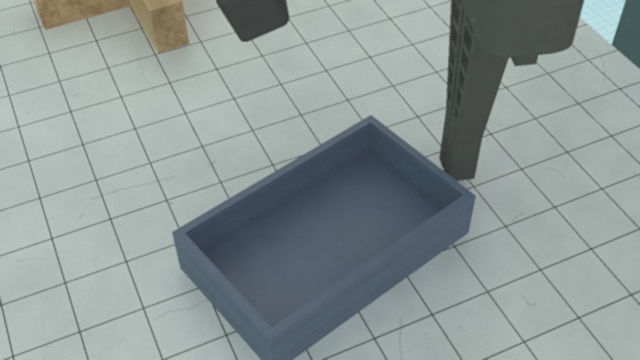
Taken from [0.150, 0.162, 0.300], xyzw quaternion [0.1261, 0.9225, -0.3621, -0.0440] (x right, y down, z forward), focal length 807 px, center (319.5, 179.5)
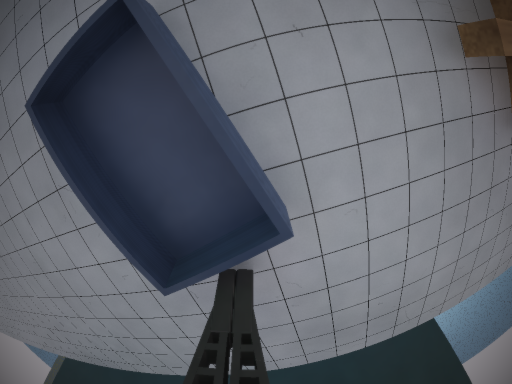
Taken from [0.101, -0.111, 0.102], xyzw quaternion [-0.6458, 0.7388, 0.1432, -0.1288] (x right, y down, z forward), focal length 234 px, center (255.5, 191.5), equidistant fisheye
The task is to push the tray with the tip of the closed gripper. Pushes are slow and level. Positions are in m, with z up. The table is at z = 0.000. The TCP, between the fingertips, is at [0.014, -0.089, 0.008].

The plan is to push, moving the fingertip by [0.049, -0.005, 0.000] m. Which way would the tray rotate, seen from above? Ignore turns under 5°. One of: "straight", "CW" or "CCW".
CCW

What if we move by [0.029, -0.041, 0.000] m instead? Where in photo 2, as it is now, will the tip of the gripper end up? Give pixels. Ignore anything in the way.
[311, 224]

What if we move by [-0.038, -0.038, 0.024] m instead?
[313, 343]
